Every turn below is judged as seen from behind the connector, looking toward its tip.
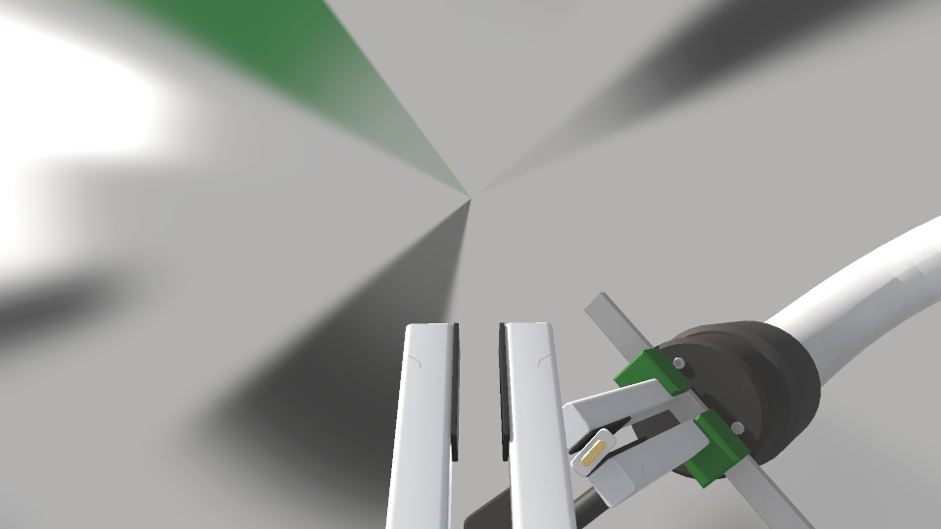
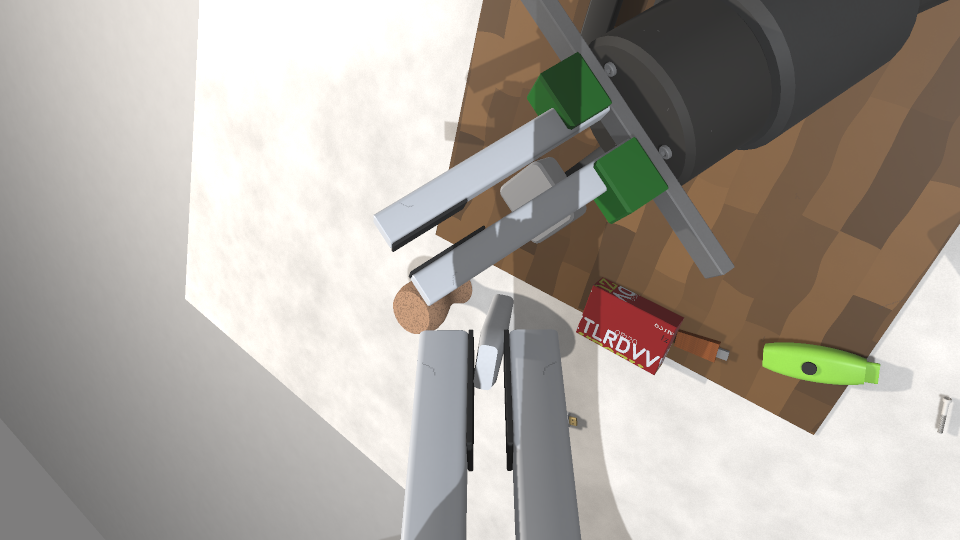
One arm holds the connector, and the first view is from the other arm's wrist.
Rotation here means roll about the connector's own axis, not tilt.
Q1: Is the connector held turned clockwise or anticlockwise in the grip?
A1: Clockwise

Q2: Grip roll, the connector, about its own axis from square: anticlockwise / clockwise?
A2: Clockwise
